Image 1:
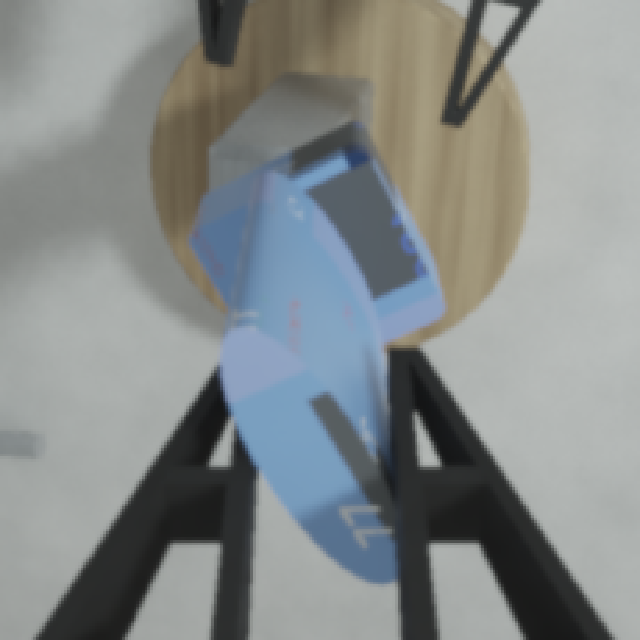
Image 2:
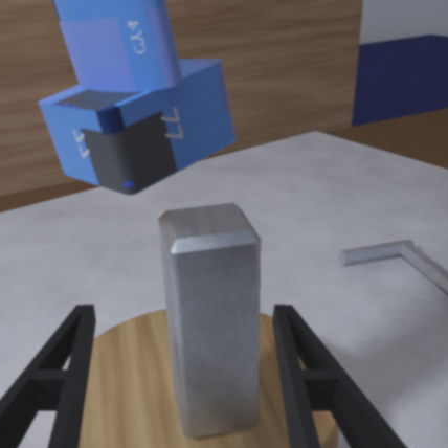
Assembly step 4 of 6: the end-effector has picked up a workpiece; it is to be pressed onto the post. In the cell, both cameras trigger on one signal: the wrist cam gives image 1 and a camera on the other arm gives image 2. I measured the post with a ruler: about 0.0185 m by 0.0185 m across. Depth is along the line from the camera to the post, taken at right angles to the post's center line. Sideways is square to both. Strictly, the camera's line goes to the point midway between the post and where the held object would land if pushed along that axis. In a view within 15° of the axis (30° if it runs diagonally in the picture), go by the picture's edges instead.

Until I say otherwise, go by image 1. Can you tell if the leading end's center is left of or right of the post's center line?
right

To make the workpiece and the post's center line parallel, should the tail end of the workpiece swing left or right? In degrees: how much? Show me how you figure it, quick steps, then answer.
Leading end at (319, 235)
50 mm back along its center line: (317, 429)
If it were straight, that would be at (223, 422)
The difference has a component of 82.5 px right
At about 10.69 px/mm, that's 82.5 / 10.69 = 7.7 mm
Its tail end leans asin(7.7 / 50) = 9° that way, so its leading end points left
Final answer: 9° left

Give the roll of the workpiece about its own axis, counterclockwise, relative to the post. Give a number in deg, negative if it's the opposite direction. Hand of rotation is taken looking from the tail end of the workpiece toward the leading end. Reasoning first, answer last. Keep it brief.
Across its leading end, its midline runs from (241, 273) to (400, 195)
Matched to the post, that would run from (229, 232) to (409, 238)
So it's rolled about 29° counterclockwise
Final answer: +29

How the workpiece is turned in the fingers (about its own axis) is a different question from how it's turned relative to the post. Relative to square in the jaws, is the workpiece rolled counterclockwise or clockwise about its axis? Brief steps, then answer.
Across its leading end, its midline runs from (241, 273) to (400, 195)
Square in the fingers, that would run from (229, 235) to (409, 235)
So it's rolled about 27° counterclockwise
Final answer: counterclockwise

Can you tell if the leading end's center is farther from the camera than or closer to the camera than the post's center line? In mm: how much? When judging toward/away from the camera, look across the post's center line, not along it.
7.5 mm closer

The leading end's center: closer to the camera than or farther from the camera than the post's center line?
closer
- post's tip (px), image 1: (265, 210)
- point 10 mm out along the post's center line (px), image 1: (249, 233)
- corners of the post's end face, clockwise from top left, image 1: (216, 157), (315, 166), (312, 260), (217, 251)
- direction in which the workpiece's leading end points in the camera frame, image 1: [0.00, -0.45, 0.89]
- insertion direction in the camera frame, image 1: [0.18, -0.44, 0.88]
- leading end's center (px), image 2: (147, 158)
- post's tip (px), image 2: (206, 219)
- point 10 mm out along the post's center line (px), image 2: (204, 172)
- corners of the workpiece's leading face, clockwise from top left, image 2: (62, 174), (160, 127), (240, 140), (130, 197)
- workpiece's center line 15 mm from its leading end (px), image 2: (124, 74)
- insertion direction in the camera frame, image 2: [0.06, 0.85, 0.53]
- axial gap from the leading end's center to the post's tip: 14.9 mm
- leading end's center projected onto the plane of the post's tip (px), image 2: (154, 231)
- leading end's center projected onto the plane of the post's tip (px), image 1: (337, 199)

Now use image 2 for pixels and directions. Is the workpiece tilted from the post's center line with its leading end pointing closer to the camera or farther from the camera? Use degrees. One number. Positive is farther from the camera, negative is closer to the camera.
+1

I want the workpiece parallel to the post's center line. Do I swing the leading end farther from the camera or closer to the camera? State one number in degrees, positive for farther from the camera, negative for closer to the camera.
-1
